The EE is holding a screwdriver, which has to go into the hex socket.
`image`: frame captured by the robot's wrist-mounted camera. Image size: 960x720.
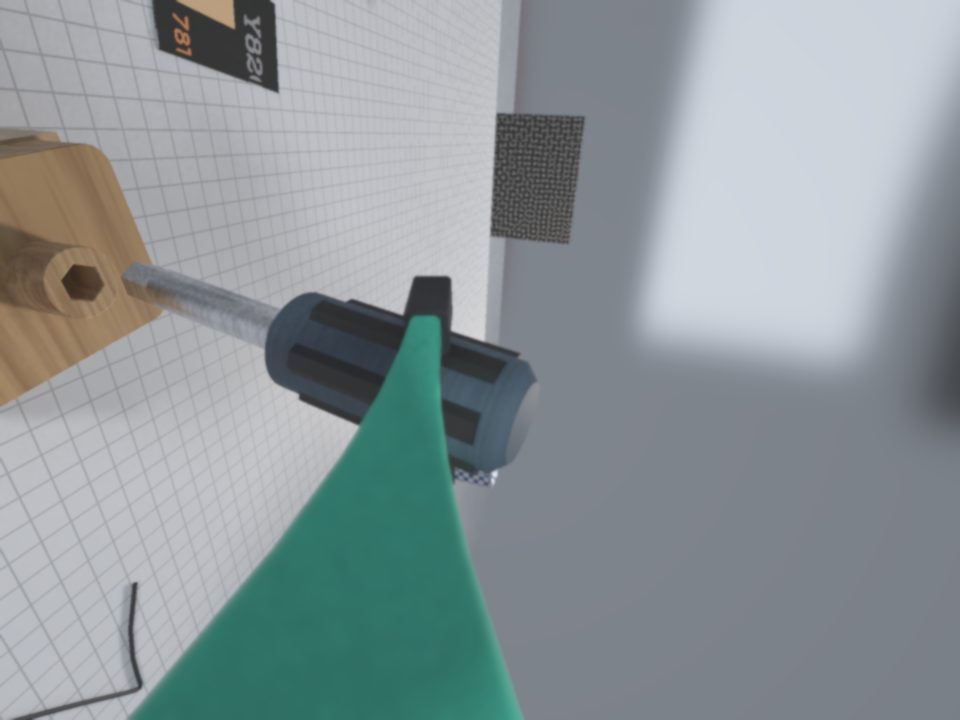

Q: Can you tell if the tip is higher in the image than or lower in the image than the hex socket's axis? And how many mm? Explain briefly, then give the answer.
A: Tip at (139, 279), hex socket at (83, 282)
Gap along the axis ≈ 19.5 mm
Pushed straight in, it lands at (81, 270)
Its miss has a component of 12.2 px toward the top of the picture
Scale that way ≈ 3.75 px/mm
Offset = 12.2 / 3.75 = 3.3 mm
Final answer: Higher, 3.3 mm
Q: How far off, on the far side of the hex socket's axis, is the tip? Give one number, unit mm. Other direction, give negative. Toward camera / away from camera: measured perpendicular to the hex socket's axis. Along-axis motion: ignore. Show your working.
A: Tip at (139, 279), hex socket at (83, 282)
Gap along the axis ≈ 19.5 mm
Pushed straight in, it lands at (81, 270)
Its miss has a component of 3.7 px to the near side
Scale that way ≈ 3.99 px/mm
Offset = 3.7 / 3.99 = 0.9 mm
Final answer: -0.9
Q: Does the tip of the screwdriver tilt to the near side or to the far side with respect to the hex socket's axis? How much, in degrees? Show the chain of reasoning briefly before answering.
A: If it were straight, the screwdriver would be seen about 40° from end-on
It's seen about 35° from end-on
Its back end leans 40 - 35 = 5° to the near side, so its tip points to the far side
Final answer: Far side, 5 degrees
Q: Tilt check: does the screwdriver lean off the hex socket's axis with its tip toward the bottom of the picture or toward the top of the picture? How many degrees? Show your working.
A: Tip at (139, 279)
50 mm back along its center line: (289, 335)
If it were straight, that would be at (309, 304)
The difference has a component of 32.9 px toward the bottom of the picture
At about 4.4 px/mm, that's 32.9 / 4.4 = 7.5 mm
Its back end leans asin(7.5 / 50) = 9° that way, so its tip points toward the top of the picture
Final answer: Up, 9 degrees
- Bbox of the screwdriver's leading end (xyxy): [122, 263, 155, 293]
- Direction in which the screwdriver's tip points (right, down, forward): [-0.90, -0.31, 0.32]
